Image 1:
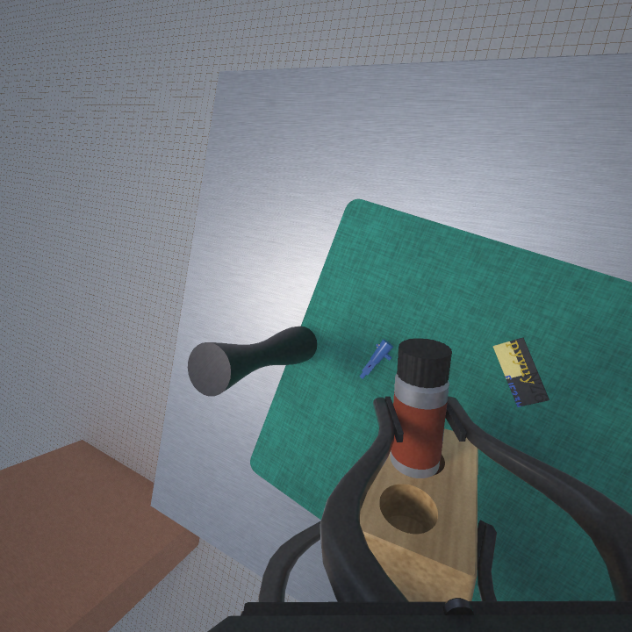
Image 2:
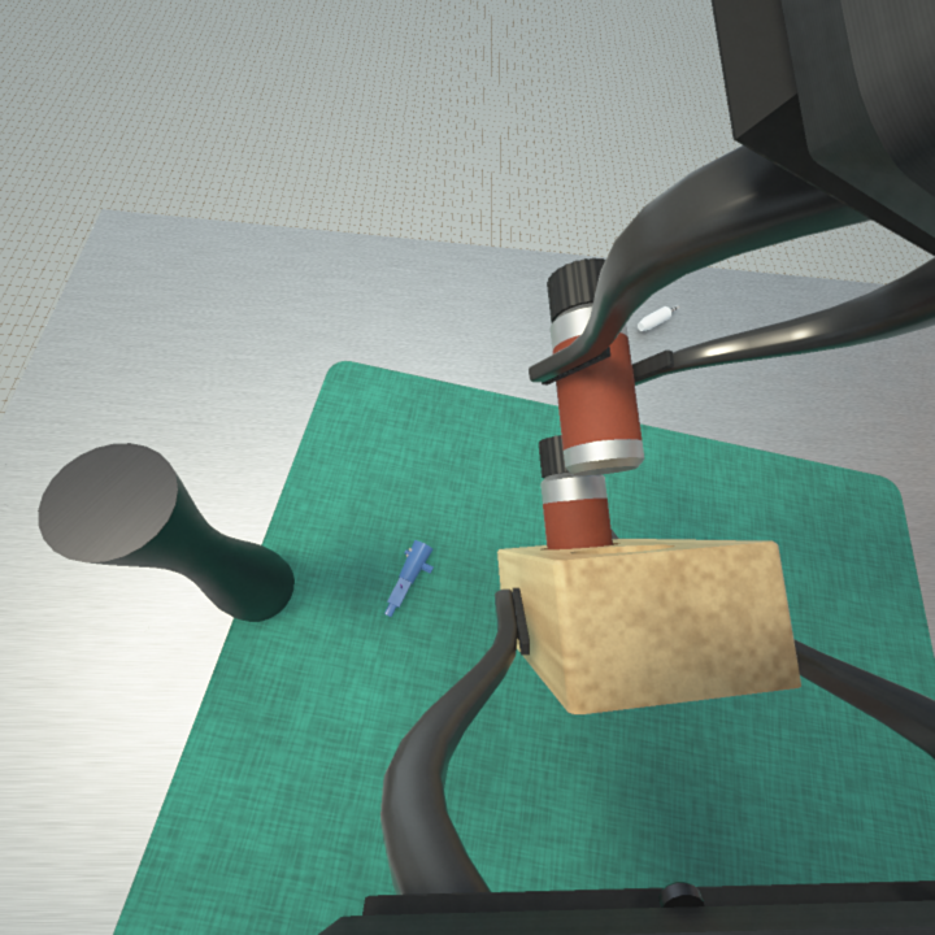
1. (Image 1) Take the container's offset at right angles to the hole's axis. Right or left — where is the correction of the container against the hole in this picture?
Left
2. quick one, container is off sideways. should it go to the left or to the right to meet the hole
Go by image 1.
to the left
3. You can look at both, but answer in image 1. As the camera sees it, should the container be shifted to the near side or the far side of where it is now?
the near side
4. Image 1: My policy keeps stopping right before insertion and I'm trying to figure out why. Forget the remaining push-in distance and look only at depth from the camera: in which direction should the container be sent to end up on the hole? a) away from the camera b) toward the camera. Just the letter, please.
b
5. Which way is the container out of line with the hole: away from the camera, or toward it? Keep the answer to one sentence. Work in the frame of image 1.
It is out of line away from the camera.
